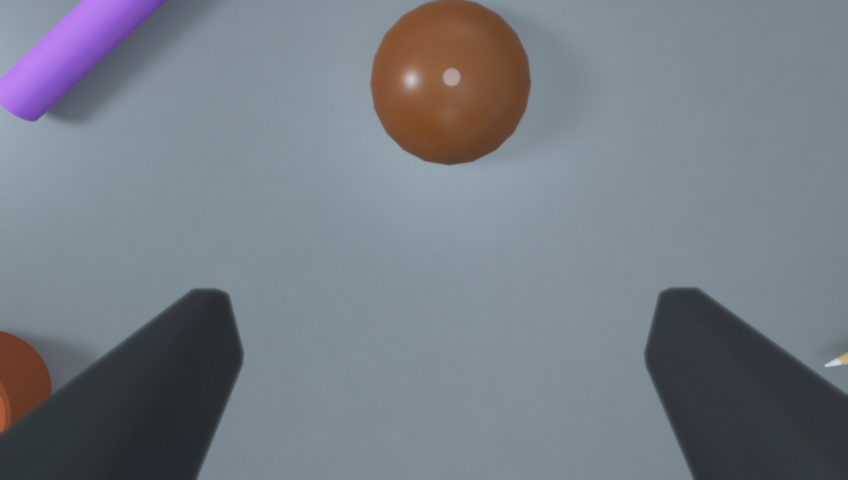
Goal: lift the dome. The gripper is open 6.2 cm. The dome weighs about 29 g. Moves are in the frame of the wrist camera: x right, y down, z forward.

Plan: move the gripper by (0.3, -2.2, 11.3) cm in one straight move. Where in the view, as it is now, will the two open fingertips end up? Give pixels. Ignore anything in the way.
(354, 214) and (527, 213)

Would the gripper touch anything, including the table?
No
